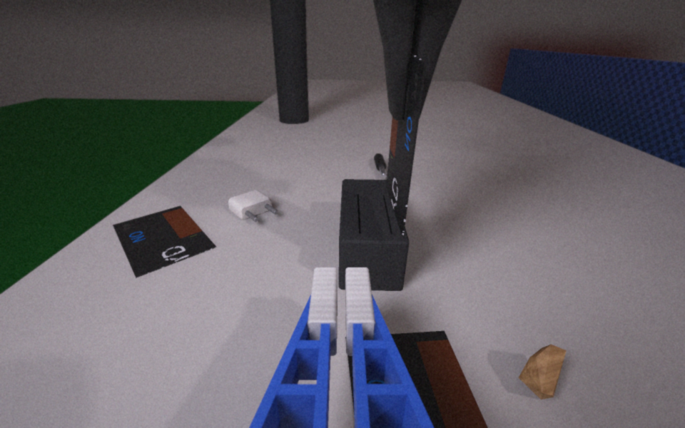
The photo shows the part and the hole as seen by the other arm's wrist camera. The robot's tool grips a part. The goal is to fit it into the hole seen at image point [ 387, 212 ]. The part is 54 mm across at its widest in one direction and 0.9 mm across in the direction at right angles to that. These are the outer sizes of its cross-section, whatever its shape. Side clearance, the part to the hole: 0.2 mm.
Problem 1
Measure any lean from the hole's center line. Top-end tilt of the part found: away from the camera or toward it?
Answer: The top end is tilted 5° toward the camera.
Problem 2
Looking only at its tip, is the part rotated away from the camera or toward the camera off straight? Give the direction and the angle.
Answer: Away from the camera, 5°
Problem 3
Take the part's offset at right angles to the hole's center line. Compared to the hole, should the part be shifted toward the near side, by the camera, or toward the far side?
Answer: Toward the far side, 16.2 mm.
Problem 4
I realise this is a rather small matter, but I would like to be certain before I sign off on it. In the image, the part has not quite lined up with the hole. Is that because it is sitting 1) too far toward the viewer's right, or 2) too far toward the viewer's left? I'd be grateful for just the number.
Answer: 1
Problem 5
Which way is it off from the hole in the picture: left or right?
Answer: Right
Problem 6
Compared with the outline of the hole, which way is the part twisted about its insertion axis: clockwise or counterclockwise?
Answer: It's twisted counterclockwise.
